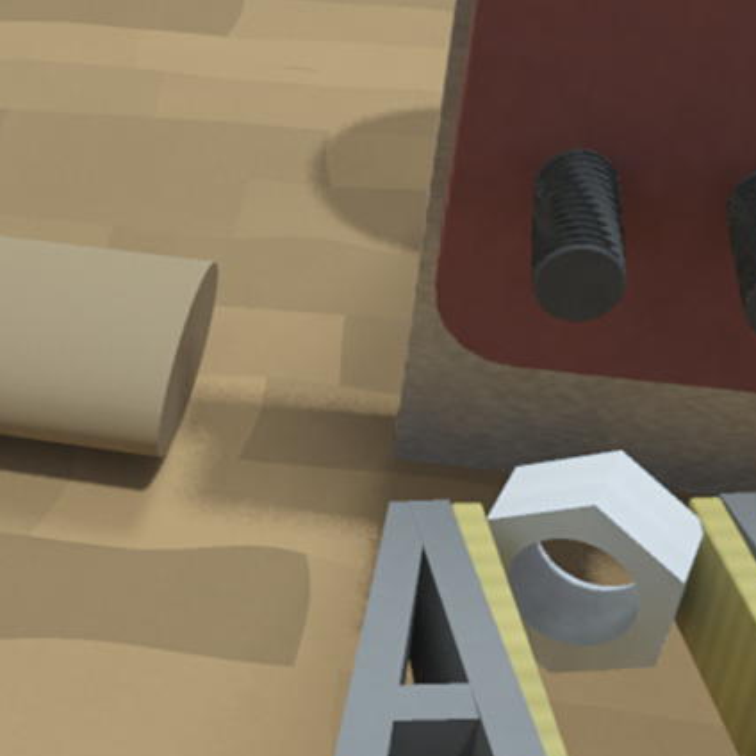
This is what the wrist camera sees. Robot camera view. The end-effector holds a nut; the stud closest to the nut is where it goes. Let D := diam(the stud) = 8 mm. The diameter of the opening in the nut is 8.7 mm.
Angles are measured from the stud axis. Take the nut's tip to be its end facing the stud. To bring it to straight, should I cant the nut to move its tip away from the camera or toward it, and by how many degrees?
Tip toward the camera, 8°
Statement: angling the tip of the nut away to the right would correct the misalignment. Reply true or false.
false
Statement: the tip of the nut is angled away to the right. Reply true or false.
true
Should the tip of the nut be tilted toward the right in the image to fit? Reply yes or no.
no
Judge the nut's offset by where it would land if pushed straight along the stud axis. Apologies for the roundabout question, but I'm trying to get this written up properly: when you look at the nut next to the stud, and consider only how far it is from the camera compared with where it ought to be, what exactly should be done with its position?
Move it farther from the camera
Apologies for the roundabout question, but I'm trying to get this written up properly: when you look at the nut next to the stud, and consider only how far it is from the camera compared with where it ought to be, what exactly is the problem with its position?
It's too close to the camera
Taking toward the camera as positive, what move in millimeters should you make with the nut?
-1 mm
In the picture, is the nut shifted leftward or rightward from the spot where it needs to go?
It's shifted rightward.
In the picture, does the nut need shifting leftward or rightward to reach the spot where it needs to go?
It needs shifting leftward.
